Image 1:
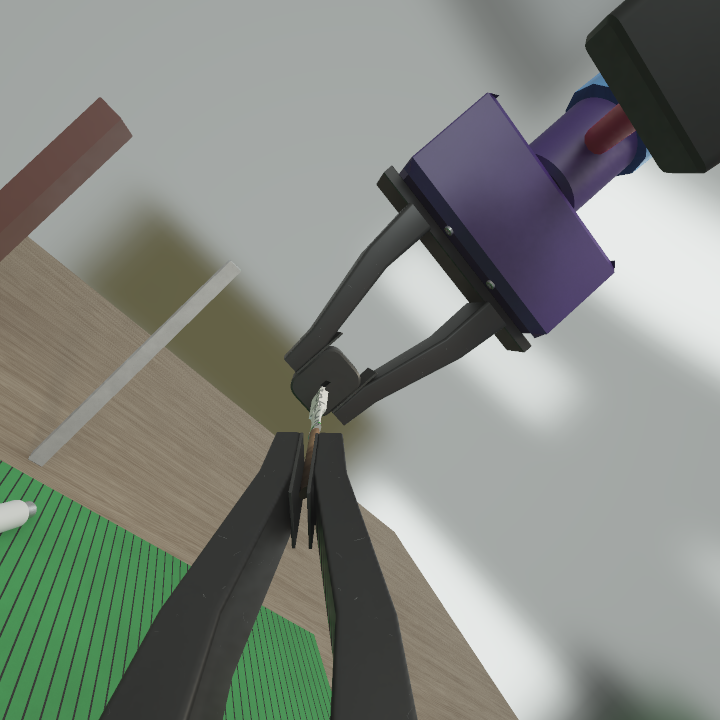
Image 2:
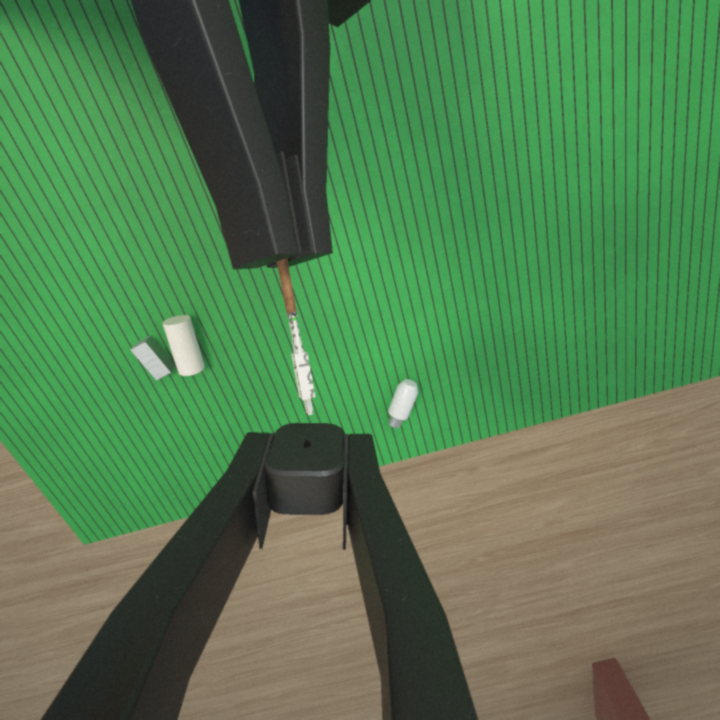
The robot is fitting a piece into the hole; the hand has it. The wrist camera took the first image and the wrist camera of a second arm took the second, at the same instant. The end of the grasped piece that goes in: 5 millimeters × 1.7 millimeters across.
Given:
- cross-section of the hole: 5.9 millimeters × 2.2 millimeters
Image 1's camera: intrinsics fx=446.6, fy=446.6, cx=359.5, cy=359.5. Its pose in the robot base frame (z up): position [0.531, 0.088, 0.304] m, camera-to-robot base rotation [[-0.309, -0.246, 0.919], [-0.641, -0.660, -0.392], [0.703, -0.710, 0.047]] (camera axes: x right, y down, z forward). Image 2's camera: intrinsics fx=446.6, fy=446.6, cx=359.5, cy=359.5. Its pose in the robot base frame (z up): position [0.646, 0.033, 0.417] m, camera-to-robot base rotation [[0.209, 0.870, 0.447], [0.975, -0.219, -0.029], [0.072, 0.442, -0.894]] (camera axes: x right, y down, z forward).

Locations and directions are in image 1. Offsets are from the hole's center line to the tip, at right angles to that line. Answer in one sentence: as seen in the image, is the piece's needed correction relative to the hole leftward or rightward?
Its needed correction is rightward.
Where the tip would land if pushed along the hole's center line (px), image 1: (320, 385)
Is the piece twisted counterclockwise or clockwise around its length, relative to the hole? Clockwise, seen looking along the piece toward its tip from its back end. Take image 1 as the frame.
Counterclockwise
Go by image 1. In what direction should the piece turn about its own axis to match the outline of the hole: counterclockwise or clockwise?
Clockwise
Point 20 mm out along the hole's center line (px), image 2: (305, 390)
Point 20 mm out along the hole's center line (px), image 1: (325, 393)
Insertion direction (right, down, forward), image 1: [-0.10, -0.14, 0.99]
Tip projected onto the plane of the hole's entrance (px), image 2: (310, 440)
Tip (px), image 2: (310, 413)
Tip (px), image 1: (321, 389)
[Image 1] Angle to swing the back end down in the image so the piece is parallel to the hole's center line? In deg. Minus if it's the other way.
-18.7
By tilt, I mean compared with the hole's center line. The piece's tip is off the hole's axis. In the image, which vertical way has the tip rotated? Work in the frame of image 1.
Up
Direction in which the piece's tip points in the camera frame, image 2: [0.17, 0.98, 0.10]
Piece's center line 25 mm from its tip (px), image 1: (316, 420)
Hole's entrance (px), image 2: (307, 443)
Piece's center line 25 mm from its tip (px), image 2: (296, 339)
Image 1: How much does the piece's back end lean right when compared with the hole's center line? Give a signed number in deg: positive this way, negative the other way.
-5.4
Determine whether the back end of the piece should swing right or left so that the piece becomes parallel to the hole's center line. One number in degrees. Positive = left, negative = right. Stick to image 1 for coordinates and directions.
-5.4
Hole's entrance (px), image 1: (324, 384)
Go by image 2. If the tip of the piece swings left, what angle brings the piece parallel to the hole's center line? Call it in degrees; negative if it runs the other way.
8.6
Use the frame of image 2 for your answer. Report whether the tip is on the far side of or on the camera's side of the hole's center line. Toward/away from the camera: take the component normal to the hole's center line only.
Far side
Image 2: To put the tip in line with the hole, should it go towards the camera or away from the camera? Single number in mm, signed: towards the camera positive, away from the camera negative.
1.6
